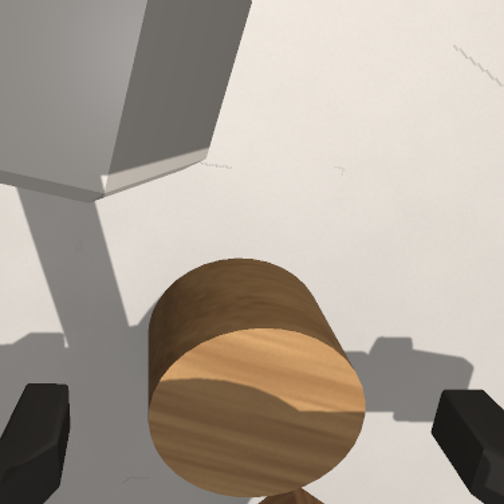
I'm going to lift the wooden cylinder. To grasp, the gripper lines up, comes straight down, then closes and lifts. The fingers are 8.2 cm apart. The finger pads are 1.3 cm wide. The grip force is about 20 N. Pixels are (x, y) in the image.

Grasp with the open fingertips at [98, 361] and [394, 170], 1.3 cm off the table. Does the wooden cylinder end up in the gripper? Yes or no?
No
